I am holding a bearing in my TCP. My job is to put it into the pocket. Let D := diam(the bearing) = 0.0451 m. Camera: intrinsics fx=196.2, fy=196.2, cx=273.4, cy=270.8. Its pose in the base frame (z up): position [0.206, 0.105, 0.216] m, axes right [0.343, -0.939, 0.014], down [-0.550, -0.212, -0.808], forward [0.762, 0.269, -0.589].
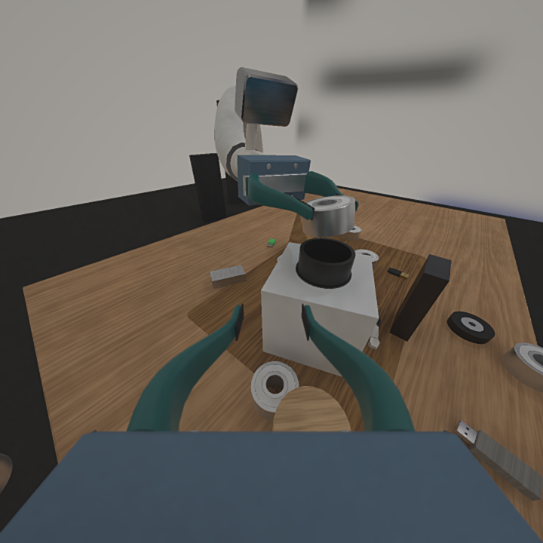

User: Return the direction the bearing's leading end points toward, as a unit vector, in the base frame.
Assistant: [-0.01, -0.21, -0.98]

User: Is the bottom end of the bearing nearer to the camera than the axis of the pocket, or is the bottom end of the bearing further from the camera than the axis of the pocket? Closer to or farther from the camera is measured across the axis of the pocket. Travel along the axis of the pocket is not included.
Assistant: further

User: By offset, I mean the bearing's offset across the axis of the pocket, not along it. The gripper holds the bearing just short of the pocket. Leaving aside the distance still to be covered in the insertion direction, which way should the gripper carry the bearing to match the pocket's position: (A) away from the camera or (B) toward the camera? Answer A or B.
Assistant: B

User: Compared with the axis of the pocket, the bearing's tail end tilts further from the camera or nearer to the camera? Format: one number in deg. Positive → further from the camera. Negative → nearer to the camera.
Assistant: +1

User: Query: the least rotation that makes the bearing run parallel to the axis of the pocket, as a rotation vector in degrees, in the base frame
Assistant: [12, -1, 0]

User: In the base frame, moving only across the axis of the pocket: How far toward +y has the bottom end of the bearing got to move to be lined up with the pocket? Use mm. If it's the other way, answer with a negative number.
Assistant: -3.4

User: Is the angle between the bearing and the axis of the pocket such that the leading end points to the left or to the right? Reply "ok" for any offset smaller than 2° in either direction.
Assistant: right

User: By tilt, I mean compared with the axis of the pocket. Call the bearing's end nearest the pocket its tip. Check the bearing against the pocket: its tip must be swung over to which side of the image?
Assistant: Left

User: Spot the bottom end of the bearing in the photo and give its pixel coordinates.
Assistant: (327, 227)

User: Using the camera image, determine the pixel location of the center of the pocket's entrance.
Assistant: (327, 250)

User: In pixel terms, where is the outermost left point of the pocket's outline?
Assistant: (303, 246)

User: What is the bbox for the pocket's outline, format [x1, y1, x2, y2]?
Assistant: [303, 239, 351, 263]

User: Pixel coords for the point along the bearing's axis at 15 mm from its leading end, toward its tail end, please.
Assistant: (327, 210)

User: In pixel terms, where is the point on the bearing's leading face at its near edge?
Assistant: (325, 236)

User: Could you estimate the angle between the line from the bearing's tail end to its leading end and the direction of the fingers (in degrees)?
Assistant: 77°

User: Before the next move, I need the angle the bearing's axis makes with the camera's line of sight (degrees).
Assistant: 70°

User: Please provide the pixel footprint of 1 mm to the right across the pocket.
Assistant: 1.1

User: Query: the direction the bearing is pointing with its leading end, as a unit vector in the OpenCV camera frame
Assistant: [0.18, 0.84, 0.51]

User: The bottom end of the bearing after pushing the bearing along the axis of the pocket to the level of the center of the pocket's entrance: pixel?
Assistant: (323, 247)

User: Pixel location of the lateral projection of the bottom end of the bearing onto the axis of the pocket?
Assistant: (331, 228)
